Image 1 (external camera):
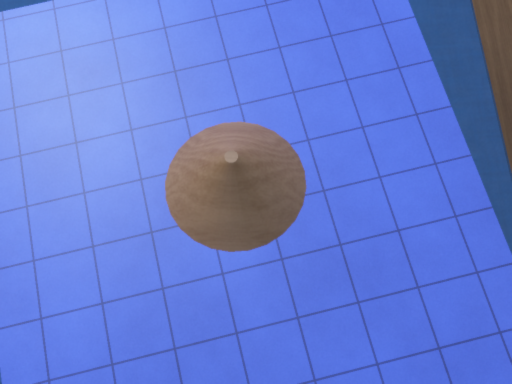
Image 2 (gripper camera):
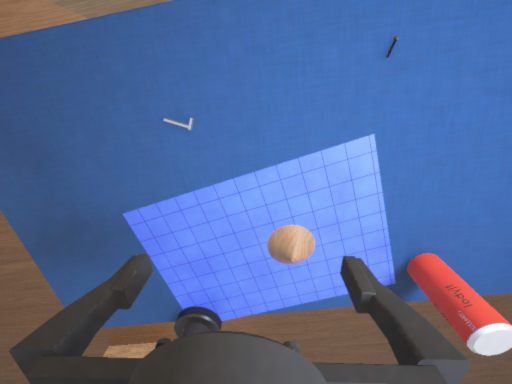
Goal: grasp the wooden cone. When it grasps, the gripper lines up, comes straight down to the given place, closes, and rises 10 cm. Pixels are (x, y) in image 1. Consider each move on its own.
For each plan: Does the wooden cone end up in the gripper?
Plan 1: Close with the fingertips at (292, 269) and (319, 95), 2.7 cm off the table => No.
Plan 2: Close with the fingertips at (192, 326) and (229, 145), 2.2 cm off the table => No.
